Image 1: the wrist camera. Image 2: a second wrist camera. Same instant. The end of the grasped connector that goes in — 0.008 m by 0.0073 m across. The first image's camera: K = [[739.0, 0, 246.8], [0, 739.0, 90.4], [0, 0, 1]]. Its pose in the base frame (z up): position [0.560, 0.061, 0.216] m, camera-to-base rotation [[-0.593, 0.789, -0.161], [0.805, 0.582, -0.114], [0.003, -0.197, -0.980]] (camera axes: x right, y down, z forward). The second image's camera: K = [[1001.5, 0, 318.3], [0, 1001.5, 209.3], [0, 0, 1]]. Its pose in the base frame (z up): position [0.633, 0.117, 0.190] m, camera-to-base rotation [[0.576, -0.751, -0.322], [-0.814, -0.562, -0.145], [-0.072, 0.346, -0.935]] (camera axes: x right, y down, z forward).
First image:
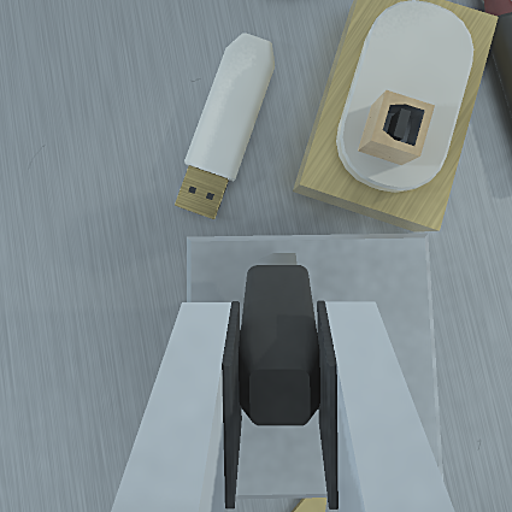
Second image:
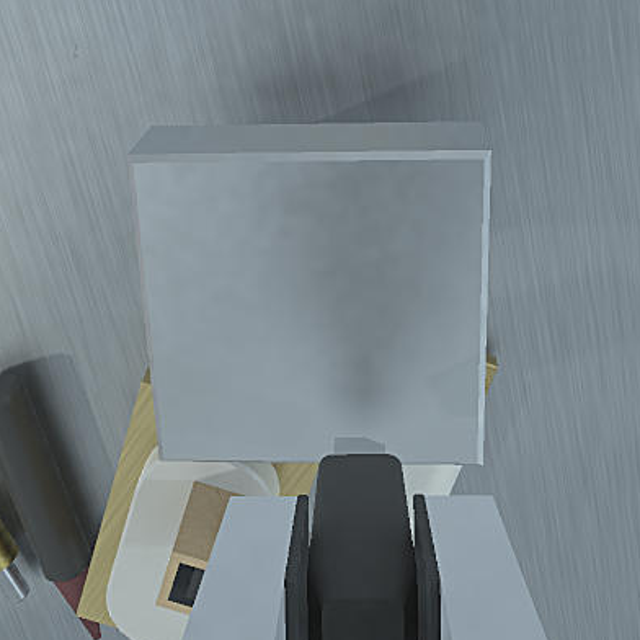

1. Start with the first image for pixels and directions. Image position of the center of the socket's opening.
[403, 122]

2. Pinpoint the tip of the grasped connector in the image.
[277, 272]

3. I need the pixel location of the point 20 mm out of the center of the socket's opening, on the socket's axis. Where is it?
[424, 106]

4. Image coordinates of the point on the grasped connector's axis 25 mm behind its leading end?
[278, 320]

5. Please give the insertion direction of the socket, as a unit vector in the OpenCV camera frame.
[0.00, 0.20, 0.98]

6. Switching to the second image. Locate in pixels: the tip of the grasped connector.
[360, 463]

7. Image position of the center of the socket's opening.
[195, 588]

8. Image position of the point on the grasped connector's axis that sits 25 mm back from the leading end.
[361, 530]

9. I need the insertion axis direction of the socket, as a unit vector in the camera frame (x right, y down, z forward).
[0.07, -0.35, 0.94]

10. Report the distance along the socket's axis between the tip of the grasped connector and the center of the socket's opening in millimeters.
9 mm

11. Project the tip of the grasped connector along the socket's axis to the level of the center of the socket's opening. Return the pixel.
[362, 430]

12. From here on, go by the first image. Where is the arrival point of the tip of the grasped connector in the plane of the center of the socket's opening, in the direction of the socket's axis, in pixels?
[275, 270]

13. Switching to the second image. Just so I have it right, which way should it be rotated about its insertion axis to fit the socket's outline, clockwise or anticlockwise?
Clockwise

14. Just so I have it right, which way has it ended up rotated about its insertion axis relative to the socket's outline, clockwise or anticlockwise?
Anticlockwise

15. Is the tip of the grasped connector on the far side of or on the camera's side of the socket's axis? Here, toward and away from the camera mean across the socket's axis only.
Camera's side

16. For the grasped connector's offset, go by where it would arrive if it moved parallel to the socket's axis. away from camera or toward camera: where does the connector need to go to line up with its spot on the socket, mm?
away from camera, 36 mm

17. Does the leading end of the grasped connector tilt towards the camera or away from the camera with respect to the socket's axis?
Away

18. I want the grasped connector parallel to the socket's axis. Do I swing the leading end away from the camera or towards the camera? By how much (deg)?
16° towards
